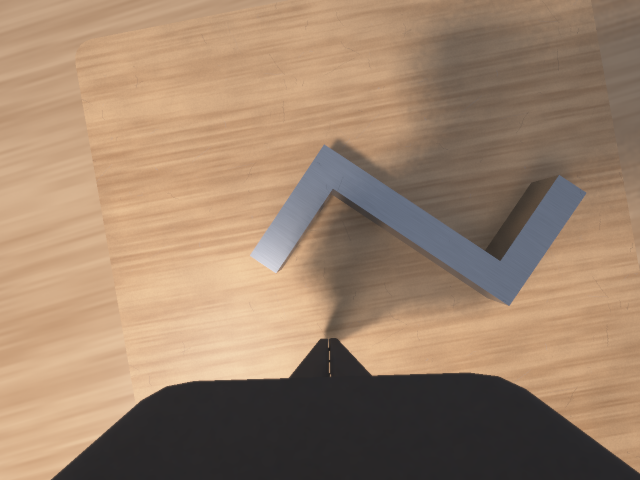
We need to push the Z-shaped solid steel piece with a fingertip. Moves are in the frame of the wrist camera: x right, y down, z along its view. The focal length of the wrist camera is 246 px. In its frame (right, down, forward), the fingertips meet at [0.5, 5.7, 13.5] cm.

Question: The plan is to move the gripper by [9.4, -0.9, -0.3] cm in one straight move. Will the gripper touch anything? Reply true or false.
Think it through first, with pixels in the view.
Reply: Path of the gripper's tip: [328, 343] to [502, 328]
Height above the table: 0.5 cm to 0.6 cm
Nothing is in the way.
Answer: false
